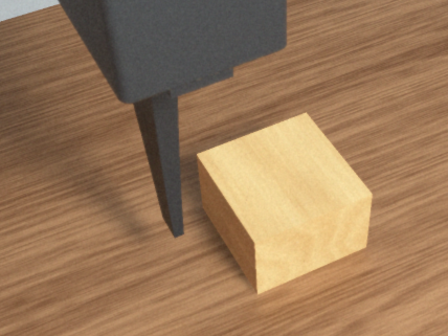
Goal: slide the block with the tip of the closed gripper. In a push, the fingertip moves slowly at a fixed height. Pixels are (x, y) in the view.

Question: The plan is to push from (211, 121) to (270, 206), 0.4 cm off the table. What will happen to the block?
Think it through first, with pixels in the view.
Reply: In the view, it goes mostly down.
The center of mass is at (282, 201). Projected to the push's height, it's at (282, 220).
The push's line passes through the center of mass.
Pushing down, through the center of mass, slides it with almost no turn.
Answer: It slides along with almost no turn.
